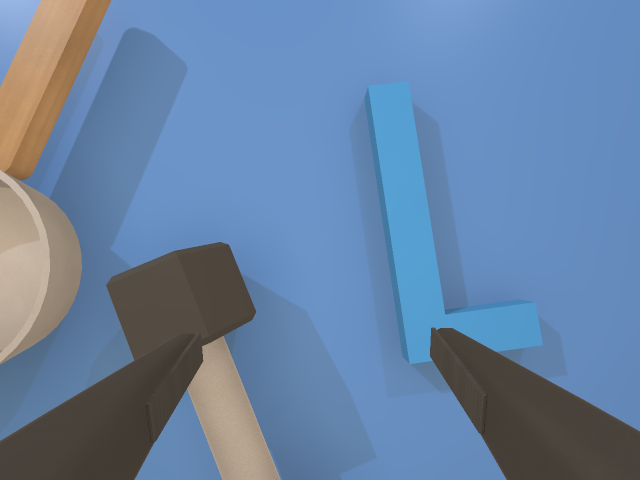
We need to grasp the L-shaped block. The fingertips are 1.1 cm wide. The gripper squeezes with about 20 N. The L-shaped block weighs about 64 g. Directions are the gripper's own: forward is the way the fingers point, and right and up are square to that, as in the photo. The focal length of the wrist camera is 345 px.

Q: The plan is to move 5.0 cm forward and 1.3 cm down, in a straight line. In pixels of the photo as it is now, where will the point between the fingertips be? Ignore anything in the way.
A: [316, 320]

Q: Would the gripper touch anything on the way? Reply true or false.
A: true
